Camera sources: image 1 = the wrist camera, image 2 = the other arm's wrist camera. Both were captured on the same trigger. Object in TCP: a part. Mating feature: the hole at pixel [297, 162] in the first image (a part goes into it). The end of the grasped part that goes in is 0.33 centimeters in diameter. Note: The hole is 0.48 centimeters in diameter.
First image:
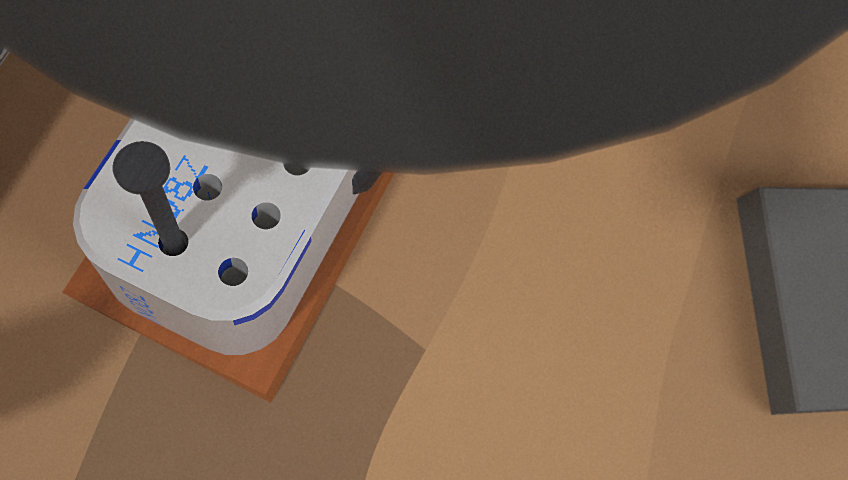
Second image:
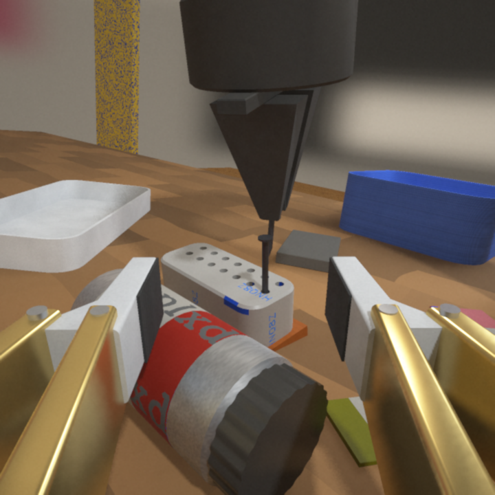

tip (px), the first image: (354, 193)
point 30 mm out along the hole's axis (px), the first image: (293, 73)
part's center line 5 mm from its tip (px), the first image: (362, 181)
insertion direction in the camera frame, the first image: [-0.10, 0.34, 0.94]
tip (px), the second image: (268, 256)
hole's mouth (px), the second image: (250, 270)
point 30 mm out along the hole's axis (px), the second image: (250, 220)
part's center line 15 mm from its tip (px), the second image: (270, 230)
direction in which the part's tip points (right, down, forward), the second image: [-0.07, 0.97, 0.21]
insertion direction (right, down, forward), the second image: [0.02, 0.91, 0.41]
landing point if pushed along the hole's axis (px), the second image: (268, 265)
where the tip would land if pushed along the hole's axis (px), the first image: (352, 206)
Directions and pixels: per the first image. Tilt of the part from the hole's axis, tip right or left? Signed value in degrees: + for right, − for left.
-13
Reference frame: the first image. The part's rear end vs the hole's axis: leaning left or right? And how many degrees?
right, 13°
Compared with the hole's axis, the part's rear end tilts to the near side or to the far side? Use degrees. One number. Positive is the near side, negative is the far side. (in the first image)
0
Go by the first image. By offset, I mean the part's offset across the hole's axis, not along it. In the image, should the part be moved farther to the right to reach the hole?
No
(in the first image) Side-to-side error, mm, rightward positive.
9 mm
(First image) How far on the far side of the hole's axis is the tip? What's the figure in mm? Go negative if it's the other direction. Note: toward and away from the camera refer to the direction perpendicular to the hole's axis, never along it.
-8
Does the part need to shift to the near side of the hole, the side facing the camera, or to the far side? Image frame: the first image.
far
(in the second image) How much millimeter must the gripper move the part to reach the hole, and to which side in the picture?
10 mm to the left
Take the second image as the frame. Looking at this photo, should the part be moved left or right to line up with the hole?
It should be moved left.
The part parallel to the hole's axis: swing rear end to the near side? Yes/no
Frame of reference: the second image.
yes
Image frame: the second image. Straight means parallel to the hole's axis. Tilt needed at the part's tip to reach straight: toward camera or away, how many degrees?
Away, 12°
